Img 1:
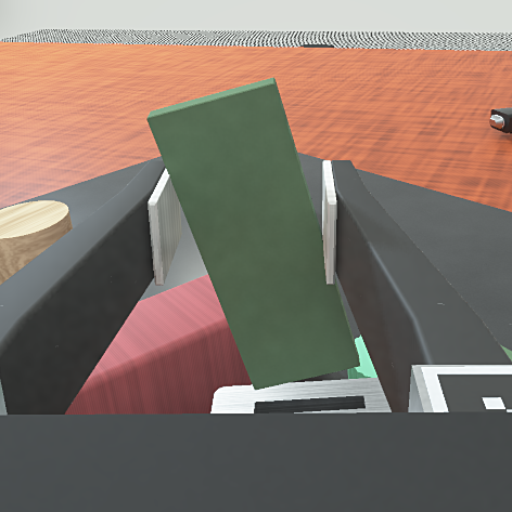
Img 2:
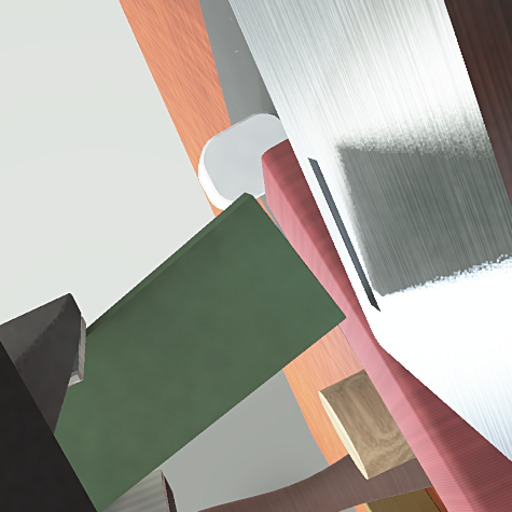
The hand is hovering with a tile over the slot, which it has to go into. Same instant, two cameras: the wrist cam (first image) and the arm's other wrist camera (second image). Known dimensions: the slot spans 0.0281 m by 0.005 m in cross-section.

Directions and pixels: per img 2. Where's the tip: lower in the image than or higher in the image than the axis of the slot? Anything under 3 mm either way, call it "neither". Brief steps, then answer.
Tip at [297, 255], slot at [345, 237]
Gap along the axis ≈ 7.6 mm
Pushed straight in, it lands at [339, 233]
Its miss has a component of 6.0 px up in the image
Scale that way ≈ 6.09 px/mm
Offset = 6.0 / 6.09 = 1.0 mm
Answer: neither

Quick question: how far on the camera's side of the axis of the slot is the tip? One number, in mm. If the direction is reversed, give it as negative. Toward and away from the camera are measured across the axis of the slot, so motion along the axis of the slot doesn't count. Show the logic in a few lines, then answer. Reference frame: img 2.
Img 2: tip at [297, 255], slot at [345, 237]
Img 1: tip at [307, 373], slot at [309, 405]
Let g be the gap along the axis, d the offset away from img 2's camera, and s the offset downward in img 2
s ≈ -1.0 mm
In img 2 it looks 8.0 mm out along the axis: 0.98 g + 0.21 d = 8.0
In img 1 it looks 7.8 mm out along the axis: 0.77 g + 0.61 d - 0.2 s = 7.8
Solving: g = 7.5 mm, d = 3.0 mm
Answer: -3.0

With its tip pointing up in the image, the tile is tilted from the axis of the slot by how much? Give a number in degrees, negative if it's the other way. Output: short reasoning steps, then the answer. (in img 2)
Tip at [297, 255]
50 mm back along its center line: [75, 438]
If it were straight, that would be at [42, 390]
The difference has a component of 58.1 px down in the image
At about 5.52 px/mm, that's 58.1 / 5.52 = 10.5 mm
Its back end leans asin(10.5 / 50) = 12° that way, so its tip points up in the image
Answer: 12

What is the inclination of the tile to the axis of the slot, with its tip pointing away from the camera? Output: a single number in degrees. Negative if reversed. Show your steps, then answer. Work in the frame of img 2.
If it were straight, the tile would be seen about 82° from end-on
It's seen about 83° from end-on
Its back end leans 83 - 82 = 1° away from the camera, so its tip points towards the camera
Answer: -1

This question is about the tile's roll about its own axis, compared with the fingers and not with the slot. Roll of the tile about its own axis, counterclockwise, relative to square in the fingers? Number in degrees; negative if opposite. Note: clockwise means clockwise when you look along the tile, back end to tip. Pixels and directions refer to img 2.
1
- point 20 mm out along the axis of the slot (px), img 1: [304, 339]
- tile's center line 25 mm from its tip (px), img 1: [279, 294]
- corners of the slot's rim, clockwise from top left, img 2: [307, 157], [316, 160], [382, 313], [370, 304]
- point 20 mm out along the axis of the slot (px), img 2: [233, 295]
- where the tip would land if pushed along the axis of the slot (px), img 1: [308, 397]
